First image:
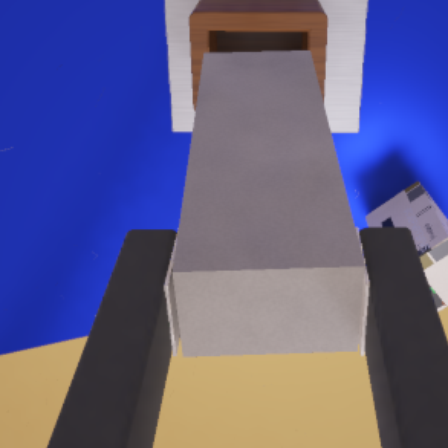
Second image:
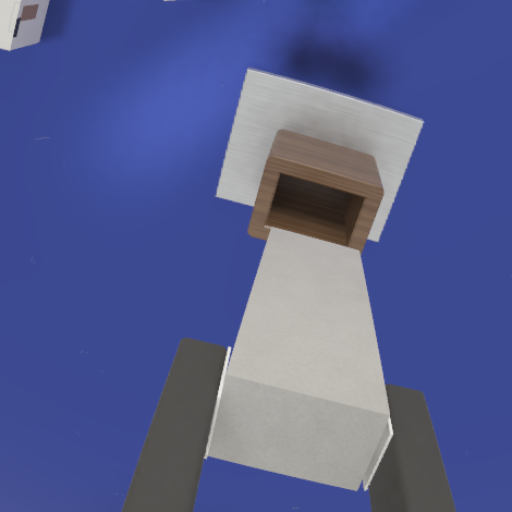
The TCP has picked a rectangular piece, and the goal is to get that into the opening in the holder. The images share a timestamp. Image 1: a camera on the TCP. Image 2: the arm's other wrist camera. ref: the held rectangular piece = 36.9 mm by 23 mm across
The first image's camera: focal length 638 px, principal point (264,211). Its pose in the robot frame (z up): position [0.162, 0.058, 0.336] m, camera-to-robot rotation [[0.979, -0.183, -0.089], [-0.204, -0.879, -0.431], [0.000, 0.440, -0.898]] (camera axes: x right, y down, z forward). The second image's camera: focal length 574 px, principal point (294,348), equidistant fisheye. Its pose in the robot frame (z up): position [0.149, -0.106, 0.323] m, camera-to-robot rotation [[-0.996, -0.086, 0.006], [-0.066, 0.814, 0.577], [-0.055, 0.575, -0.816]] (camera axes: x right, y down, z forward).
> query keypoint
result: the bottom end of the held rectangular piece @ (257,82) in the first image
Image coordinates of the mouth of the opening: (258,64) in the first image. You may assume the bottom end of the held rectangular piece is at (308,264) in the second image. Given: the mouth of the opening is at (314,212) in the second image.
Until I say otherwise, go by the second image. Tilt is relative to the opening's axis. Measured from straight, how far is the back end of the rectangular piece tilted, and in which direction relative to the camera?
7.9°, toward the camera

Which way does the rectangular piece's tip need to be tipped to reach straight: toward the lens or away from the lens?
Toward the lens, by 7.9°.

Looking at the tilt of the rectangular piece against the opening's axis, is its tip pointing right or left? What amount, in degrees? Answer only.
Left, 0.1°

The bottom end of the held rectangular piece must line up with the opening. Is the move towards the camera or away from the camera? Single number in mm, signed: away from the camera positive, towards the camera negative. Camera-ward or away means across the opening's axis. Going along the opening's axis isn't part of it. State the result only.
-4.5

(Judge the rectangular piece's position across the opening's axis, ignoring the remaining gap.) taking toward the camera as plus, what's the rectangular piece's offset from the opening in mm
-4.5 mm

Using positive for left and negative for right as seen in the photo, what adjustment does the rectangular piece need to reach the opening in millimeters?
-1.2 mm

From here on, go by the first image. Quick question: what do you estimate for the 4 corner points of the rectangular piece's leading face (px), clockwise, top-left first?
(203,53), (310,50), (308,111), (208,113)

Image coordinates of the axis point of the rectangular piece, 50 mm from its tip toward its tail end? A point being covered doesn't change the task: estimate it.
(261,149)

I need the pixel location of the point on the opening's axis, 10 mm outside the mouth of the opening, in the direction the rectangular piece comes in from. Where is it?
(258,70)

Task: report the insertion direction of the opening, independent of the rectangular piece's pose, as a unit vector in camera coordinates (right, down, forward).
[0.00, -0.44, 0.90]

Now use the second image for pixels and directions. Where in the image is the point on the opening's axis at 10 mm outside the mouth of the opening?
(314,219)

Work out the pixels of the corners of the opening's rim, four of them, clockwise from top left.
(280,174), (365,198), (346,248), (265,225)

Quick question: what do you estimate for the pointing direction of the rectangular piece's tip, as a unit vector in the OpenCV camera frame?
[0.05, -0.46, 0.89]

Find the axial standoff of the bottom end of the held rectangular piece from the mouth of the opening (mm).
47.4 mm

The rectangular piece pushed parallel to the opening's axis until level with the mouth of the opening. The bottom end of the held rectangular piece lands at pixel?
(311,220)

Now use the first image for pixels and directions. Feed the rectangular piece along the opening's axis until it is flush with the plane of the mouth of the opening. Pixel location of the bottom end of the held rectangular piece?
(258,53)
